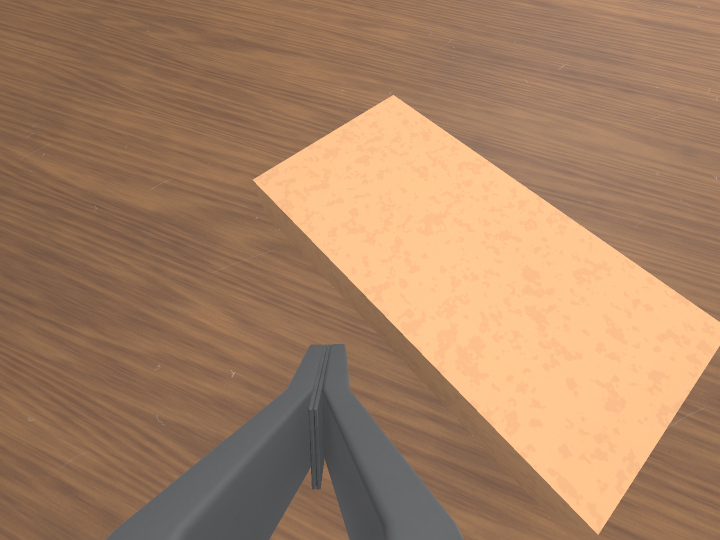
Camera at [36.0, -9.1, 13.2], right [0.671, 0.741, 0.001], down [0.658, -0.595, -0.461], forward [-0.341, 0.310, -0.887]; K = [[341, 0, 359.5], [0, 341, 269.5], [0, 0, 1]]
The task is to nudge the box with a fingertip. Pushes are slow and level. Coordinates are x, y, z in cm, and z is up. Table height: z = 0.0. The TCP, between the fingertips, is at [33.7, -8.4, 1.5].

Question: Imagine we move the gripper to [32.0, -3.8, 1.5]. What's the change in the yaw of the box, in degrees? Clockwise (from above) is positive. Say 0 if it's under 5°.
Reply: 18
